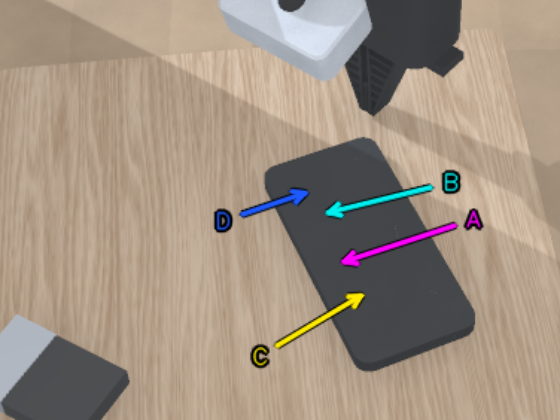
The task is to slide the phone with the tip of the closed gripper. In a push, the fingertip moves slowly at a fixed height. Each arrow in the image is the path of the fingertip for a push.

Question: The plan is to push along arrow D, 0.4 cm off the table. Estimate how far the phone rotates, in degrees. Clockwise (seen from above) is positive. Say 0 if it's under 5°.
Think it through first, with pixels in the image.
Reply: The push goes from (242, 214) to (305, 193).
In the image, it goes mostly right.
The center of mass is at (366, 248).
The push's line passes above the center of mass.
Pushing right, above the center of mass, turns it clockwise.
Answer: 16
